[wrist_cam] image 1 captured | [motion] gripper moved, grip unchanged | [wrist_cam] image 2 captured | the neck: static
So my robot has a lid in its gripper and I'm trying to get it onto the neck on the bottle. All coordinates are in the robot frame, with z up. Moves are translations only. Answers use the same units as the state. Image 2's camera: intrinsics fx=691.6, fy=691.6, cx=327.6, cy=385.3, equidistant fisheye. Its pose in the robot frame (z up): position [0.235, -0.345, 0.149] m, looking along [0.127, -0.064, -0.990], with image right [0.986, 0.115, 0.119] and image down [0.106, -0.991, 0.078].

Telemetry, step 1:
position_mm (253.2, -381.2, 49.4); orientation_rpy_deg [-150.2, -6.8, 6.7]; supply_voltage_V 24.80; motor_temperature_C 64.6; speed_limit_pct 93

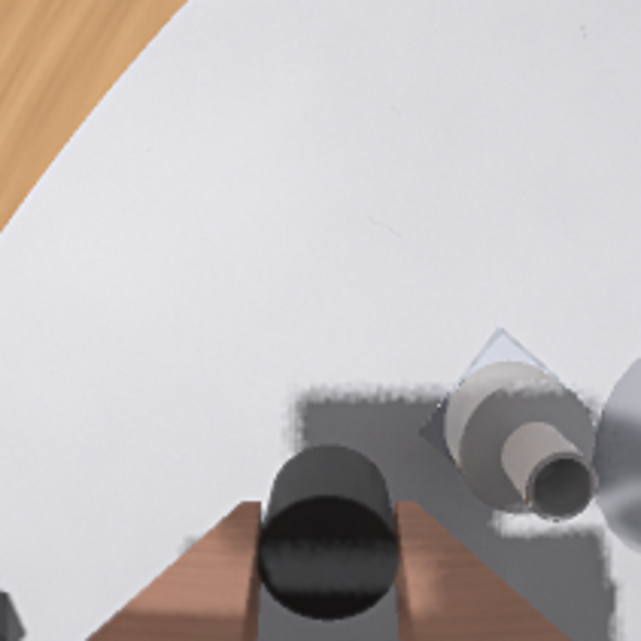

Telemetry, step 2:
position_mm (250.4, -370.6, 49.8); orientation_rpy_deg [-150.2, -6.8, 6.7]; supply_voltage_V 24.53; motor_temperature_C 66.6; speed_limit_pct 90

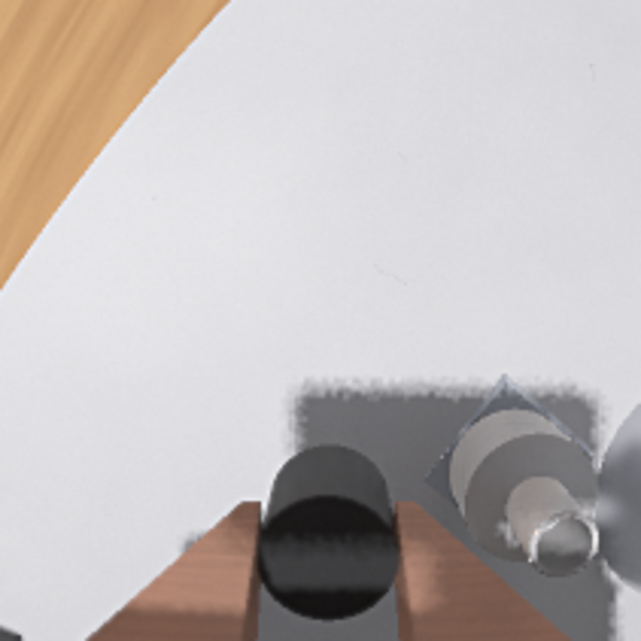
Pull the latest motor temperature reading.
66.6 C

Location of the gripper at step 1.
(253.2, -381.2, 49.4)
